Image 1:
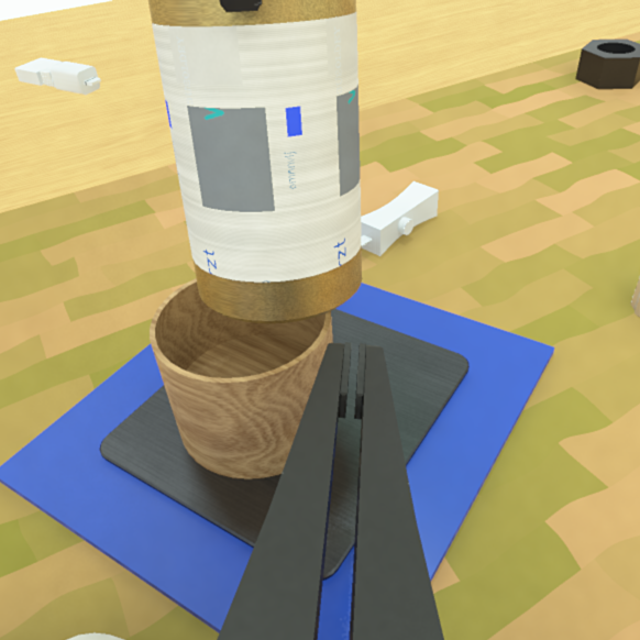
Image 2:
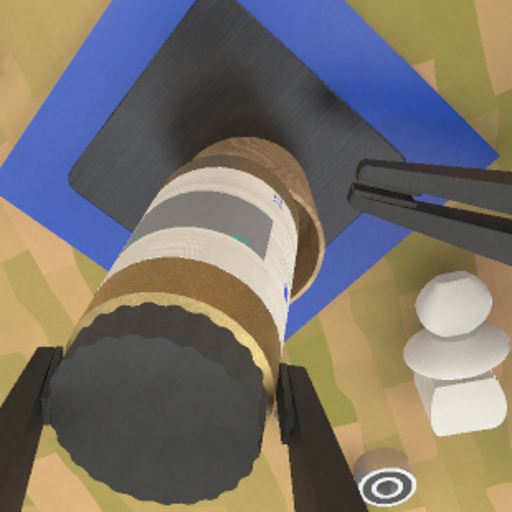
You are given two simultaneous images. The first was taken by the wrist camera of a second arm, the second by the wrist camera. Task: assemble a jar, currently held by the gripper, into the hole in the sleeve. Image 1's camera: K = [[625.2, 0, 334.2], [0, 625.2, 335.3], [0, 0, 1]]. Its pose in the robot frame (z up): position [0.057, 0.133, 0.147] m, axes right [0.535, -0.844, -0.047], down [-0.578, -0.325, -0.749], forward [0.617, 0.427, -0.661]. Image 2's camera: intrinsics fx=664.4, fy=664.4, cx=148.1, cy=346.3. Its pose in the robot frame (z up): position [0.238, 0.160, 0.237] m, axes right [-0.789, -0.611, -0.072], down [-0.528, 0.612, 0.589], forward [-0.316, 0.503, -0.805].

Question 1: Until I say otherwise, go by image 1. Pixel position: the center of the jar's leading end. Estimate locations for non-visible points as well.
(281, 286)
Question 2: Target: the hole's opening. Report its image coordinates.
(240, 317)
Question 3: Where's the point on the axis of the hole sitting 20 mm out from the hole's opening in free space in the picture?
(230, 260)
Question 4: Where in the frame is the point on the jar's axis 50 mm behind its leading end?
(264, 110)
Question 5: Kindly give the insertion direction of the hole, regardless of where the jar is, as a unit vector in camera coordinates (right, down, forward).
[0.05, 0.75, 0.66]
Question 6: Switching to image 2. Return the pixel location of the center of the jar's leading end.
(225, 224)
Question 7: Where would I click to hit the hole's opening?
(246, 253)
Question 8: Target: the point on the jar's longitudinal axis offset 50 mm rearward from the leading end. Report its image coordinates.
(196, 301)
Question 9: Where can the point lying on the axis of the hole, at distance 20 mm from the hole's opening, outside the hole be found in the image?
(249, 283)
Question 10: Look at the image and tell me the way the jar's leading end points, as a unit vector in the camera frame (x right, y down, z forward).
[0.24, -0.56, 0.80]
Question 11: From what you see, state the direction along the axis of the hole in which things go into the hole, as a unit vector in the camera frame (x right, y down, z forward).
[0.07, -0.59, 0.80]
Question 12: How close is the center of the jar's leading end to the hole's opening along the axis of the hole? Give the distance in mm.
3.9 mm
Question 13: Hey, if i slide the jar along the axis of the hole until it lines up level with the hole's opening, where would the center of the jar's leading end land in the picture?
(224, 219)
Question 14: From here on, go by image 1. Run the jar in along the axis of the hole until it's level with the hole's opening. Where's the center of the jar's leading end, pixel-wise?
(282, 296)
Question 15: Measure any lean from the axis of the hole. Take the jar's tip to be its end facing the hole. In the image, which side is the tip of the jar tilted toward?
Left
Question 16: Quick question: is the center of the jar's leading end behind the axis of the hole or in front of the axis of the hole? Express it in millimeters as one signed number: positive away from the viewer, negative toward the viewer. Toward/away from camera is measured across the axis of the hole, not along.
+7.0
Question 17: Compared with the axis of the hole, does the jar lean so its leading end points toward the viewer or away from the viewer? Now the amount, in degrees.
Toward, 10°
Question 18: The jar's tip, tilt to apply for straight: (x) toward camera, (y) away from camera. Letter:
y
